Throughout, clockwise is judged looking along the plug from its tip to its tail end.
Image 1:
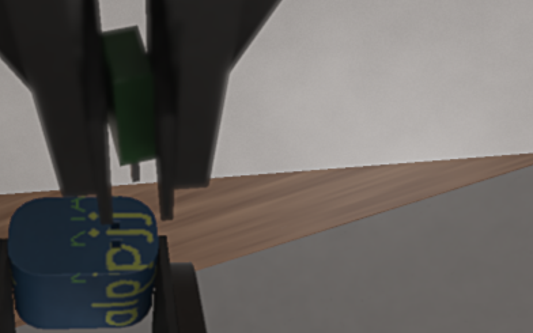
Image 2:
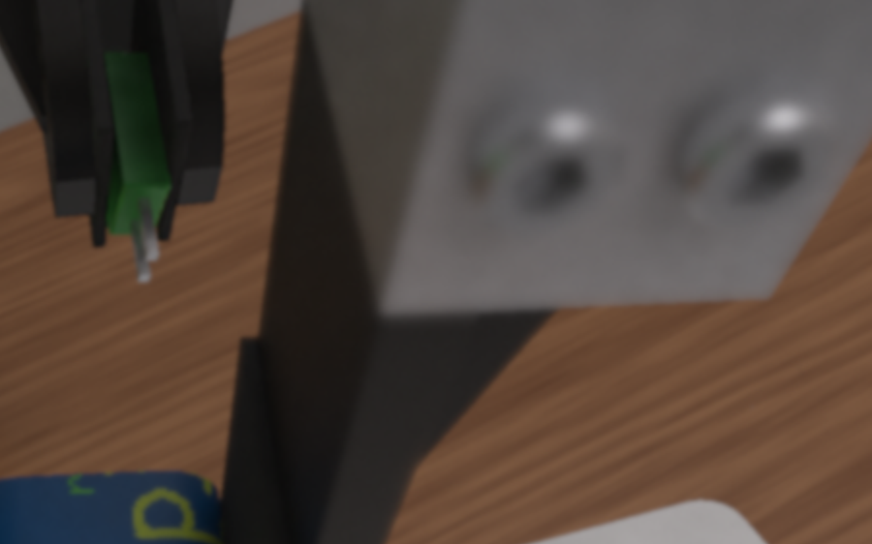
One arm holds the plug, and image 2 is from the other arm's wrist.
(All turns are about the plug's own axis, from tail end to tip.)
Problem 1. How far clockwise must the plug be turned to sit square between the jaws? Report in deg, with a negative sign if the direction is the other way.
-10
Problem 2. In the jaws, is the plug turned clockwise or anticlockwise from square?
Clockwise
